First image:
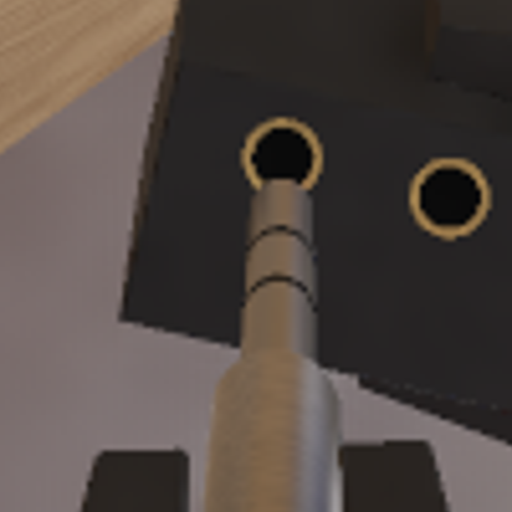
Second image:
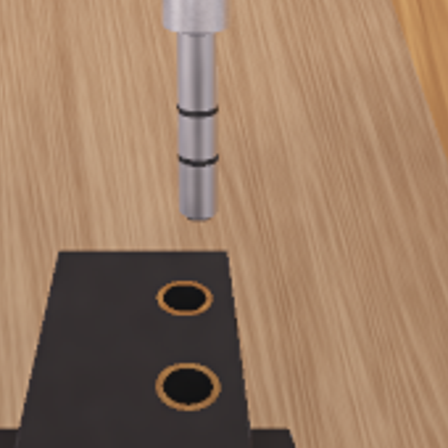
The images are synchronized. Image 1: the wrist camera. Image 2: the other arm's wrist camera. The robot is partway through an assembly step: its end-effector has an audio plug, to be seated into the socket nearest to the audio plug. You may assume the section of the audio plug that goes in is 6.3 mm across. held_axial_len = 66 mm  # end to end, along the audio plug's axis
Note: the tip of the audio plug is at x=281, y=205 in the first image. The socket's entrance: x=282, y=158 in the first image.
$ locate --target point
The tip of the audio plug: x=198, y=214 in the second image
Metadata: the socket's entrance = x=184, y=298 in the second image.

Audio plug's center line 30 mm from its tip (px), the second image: x=196, y=23
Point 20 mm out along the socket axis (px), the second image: x=184, y=173
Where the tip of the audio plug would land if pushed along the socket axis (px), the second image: x=198, y=295
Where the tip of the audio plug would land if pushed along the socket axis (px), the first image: x=281, y=136

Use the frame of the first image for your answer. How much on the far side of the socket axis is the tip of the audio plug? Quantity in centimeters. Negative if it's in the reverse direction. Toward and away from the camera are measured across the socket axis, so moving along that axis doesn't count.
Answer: -0.23
